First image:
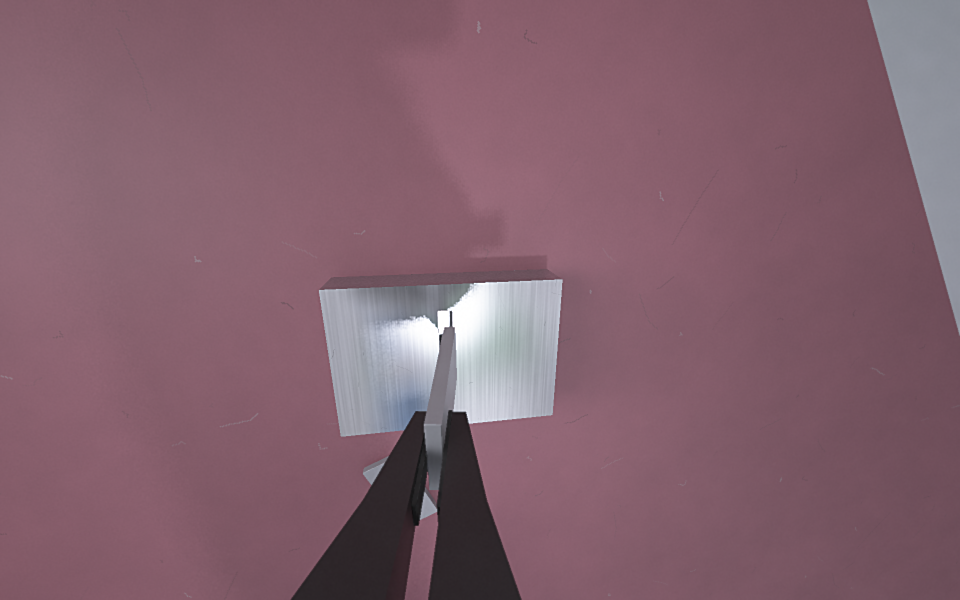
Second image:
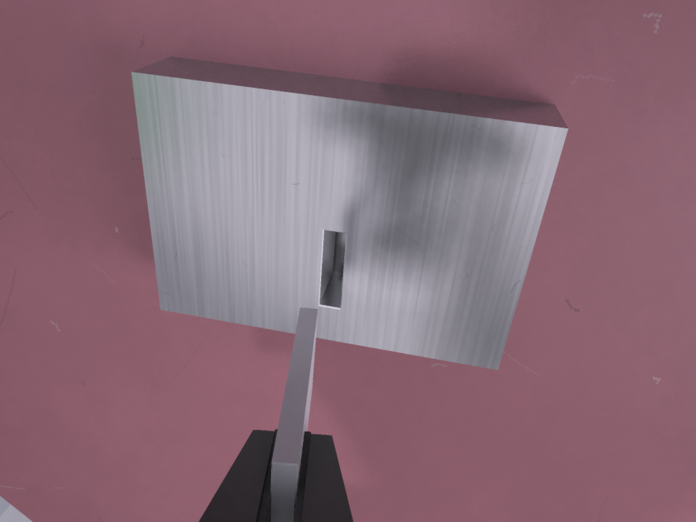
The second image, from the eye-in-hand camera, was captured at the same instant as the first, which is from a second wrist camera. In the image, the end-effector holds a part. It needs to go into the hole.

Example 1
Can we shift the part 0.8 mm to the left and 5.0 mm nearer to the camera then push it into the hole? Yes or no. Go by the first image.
No. That move goes the wrong way. Tilt the part's back end 10 degrees to the right and 5 degrees nearer to the camera, pivoting on its tip. Move the part 0.8 mm to the left and 5.0 mm further from the camera. Then push it straight in.
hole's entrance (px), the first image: (445, 336)
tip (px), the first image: (450, 352)
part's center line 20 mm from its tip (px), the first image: (445, 391)
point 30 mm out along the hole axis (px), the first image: (451, 374)
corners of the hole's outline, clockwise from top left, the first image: (438, 311), (452, 310), (453, 360), (440, 361)
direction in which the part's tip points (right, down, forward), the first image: [0.01, -0.42, 0.91]
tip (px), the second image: (306, 348)
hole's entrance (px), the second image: (332, 271)
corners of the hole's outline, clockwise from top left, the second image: (323, 230), (346, 234), (339, 308), (319, 305)
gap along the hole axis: 24.5 mm
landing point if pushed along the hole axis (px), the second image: (330, 287)
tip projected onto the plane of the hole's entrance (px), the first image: (446, 325)
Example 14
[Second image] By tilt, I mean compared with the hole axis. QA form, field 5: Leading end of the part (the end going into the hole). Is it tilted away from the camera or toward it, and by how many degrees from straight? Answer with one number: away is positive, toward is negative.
9°
